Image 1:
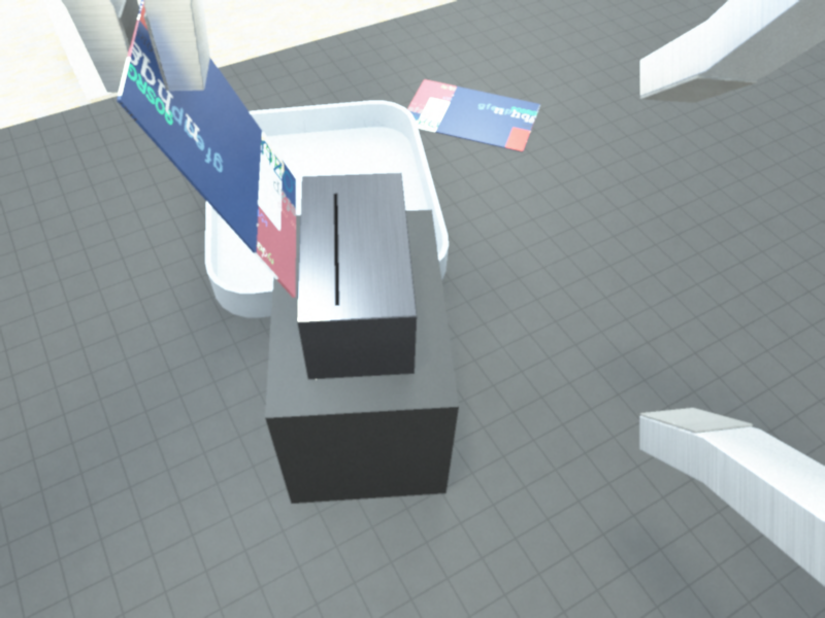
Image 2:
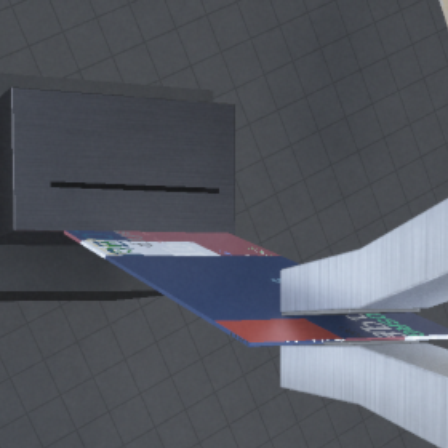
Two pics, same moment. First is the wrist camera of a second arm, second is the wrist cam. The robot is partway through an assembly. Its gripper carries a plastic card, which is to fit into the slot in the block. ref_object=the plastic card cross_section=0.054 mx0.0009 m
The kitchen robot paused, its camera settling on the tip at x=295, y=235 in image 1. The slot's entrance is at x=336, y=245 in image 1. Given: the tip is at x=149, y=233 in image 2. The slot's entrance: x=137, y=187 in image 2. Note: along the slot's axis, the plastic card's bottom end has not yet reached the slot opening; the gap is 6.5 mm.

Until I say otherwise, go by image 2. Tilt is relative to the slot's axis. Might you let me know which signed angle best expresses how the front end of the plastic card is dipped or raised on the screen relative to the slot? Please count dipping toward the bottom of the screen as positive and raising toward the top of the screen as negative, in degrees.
-21°

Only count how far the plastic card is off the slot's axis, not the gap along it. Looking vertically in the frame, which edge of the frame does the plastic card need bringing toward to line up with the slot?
The top edge

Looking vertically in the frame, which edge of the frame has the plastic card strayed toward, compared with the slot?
The bottom edge

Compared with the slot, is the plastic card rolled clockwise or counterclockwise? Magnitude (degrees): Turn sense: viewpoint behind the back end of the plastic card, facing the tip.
0°

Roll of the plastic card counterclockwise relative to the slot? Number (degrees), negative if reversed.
0
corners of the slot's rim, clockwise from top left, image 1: x=333, y=194, x=337, y=194, x=339, y=304, x=334, y=304
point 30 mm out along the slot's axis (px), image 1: x=330, y=182
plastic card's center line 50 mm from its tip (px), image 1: x=214, y=132
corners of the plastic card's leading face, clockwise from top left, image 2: x=68, y=230, x=224, y=232, x=223, y=235, x=67, y=233
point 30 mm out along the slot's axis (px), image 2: x=191, y=167
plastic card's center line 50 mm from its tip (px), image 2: x=254, y=286
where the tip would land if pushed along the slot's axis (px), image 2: x=138, y=235
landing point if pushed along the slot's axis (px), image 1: x=297, y=247
